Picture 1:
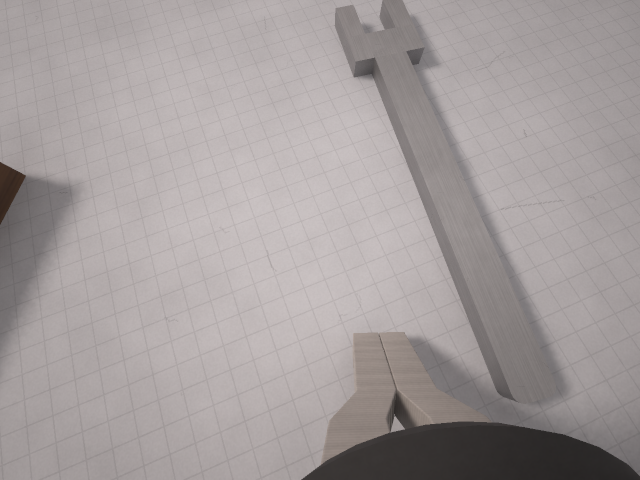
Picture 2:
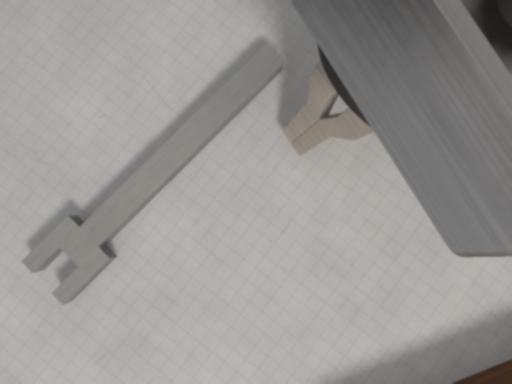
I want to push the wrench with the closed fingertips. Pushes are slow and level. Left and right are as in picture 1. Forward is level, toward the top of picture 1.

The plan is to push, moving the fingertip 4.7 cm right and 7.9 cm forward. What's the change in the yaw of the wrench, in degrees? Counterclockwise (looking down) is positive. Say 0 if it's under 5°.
26

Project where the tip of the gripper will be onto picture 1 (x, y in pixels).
[474, 152]

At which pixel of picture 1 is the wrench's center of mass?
[423, 146]

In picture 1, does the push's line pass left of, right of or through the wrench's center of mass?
Right of it
